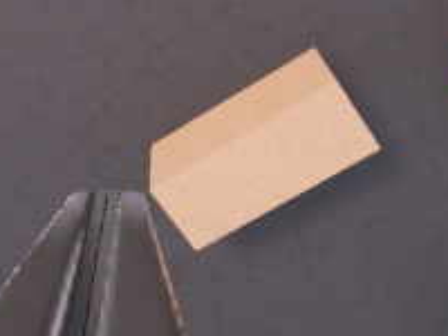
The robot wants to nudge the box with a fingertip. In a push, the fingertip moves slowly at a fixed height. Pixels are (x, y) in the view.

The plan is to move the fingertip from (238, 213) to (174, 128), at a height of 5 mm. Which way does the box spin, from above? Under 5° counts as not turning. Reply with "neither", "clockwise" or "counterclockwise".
clockwise
